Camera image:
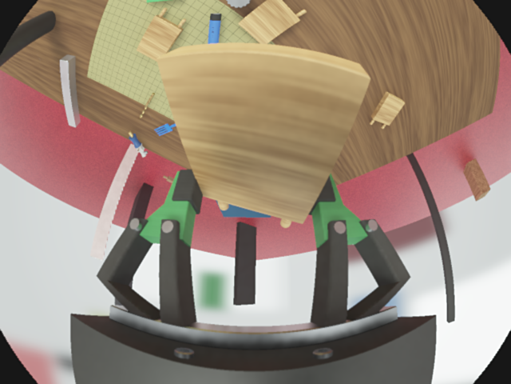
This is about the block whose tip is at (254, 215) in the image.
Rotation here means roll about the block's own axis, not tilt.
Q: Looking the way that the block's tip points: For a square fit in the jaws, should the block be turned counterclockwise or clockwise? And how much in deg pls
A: Counterclockwise, 17°
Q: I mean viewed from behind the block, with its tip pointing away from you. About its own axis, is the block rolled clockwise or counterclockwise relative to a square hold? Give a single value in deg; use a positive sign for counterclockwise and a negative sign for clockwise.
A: -17
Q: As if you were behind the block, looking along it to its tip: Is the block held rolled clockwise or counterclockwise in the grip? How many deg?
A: Clockwise, 17°
